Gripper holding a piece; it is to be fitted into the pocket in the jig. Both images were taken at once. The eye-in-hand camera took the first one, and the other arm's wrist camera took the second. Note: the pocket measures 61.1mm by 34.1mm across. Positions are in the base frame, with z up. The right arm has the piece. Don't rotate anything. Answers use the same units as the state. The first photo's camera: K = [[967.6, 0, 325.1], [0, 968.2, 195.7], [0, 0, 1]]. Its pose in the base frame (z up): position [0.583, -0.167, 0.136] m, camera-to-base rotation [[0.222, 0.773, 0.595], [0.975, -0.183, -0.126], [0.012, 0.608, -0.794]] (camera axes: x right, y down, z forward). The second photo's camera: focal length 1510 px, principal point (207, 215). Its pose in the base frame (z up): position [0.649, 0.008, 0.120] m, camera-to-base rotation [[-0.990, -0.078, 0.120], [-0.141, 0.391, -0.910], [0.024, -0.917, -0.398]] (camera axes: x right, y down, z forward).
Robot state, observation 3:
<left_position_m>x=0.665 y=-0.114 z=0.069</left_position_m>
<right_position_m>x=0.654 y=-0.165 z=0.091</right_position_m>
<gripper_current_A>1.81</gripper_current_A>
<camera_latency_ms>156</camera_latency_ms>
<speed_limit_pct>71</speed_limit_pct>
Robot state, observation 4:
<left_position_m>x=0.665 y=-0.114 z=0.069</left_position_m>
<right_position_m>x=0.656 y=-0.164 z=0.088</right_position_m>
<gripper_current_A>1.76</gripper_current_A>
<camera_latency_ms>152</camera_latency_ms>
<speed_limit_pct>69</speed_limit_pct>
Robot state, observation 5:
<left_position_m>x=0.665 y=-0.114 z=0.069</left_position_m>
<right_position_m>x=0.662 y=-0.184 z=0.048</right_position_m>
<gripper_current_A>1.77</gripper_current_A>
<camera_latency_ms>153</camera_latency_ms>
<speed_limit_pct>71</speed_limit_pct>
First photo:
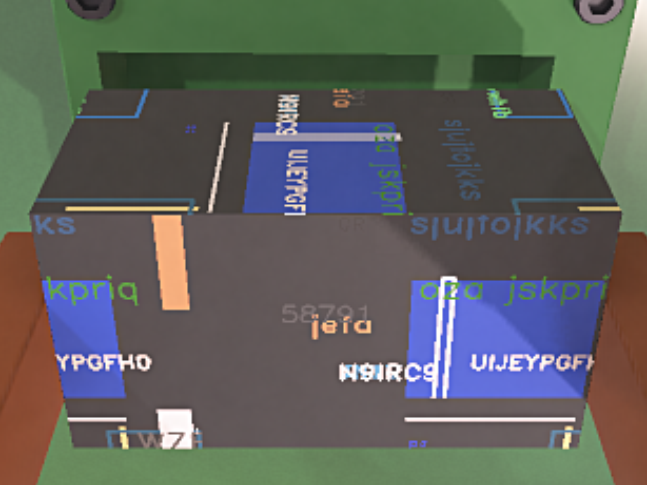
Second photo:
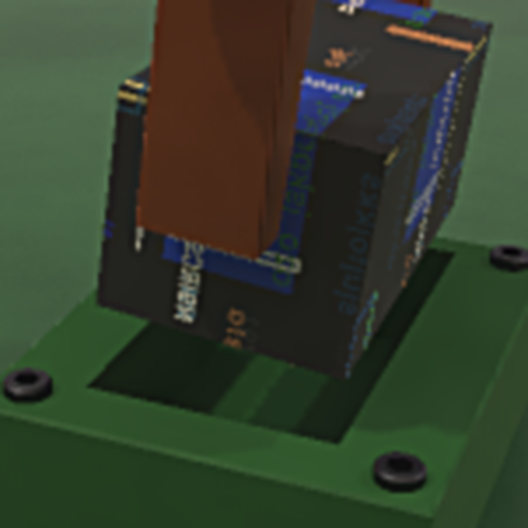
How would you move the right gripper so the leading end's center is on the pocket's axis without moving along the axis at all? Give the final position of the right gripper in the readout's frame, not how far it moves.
x=0.662 y=-0.184 z=0.048

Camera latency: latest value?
153 ms

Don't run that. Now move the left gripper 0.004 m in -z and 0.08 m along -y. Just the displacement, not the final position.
x=0.000 y=-0.080 z=-0.004
